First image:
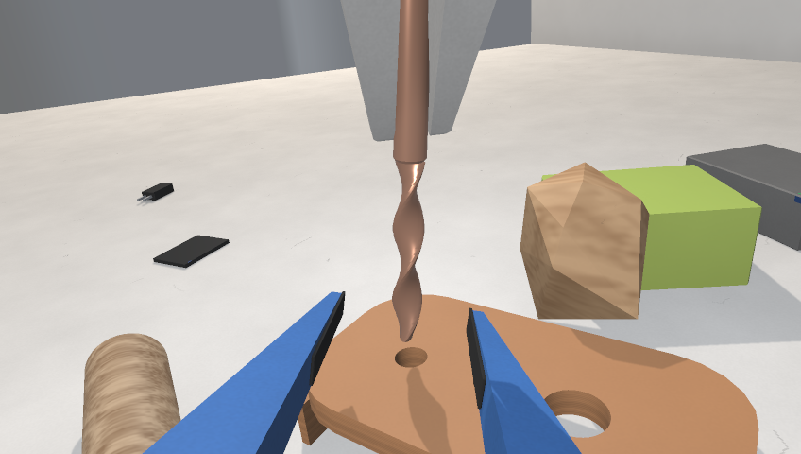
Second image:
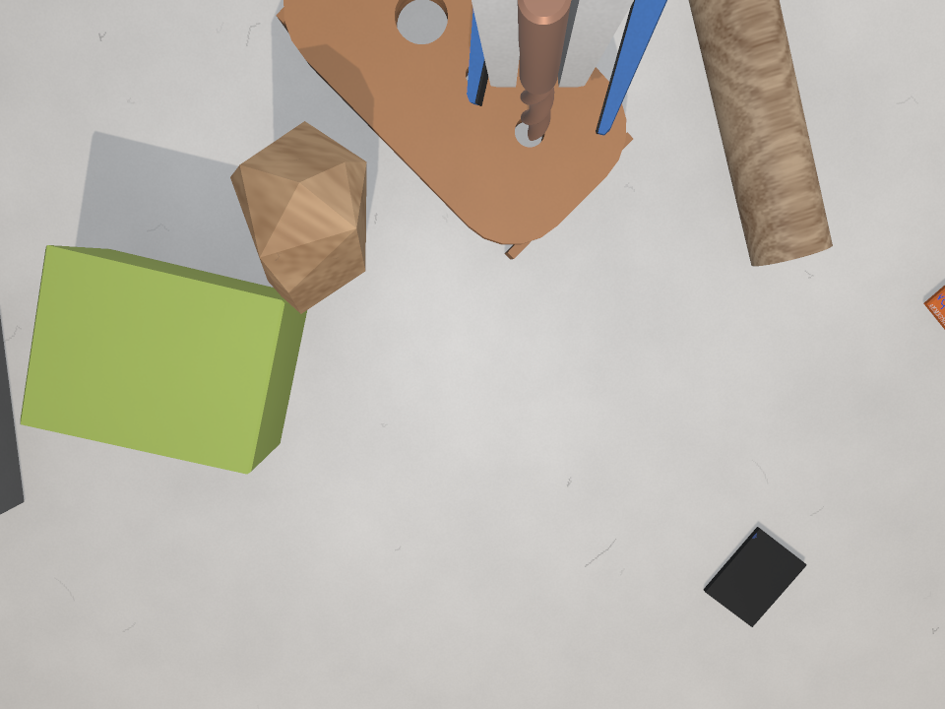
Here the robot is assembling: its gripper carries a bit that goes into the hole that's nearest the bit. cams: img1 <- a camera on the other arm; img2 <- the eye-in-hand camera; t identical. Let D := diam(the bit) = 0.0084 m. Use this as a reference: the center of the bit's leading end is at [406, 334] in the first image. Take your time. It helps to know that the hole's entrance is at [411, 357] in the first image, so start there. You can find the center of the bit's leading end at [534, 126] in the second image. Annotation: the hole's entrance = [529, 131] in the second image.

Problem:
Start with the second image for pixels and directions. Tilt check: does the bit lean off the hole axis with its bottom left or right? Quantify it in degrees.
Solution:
6 deg right
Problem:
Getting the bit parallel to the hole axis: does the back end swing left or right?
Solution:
Right
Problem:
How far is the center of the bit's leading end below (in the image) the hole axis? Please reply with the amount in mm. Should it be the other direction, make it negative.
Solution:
0
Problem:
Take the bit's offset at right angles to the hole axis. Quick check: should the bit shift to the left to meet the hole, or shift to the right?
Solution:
It should shift to the left.
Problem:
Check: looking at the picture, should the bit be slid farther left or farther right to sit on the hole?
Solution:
Farther left
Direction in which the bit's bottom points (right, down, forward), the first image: [-0.01, 0.93, 0.37]
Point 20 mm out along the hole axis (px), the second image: [538, 115]
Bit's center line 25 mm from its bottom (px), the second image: [536, 105]
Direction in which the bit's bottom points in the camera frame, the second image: [0.08, -0.14, 0.99]
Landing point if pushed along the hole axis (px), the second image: [531, 132]
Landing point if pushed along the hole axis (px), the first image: [408, 356]
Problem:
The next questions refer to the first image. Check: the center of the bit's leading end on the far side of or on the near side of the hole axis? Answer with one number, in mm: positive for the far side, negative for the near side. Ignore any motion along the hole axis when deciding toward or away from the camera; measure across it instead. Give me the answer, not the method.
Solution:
0
